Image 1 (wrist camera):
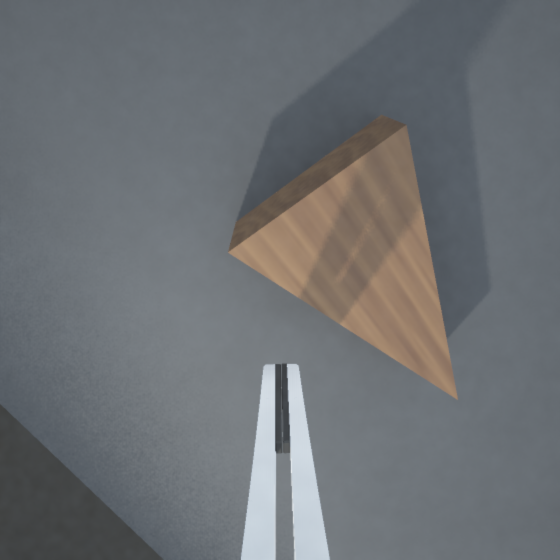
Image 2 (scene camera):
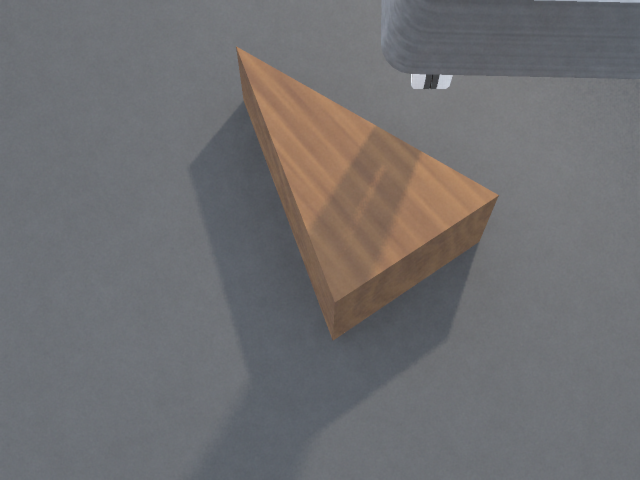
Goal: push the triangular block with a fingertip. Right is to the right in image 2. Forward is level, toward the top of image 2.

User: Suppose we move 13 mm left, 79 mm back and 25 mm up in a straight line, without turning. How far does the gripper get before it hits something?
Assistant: All the way
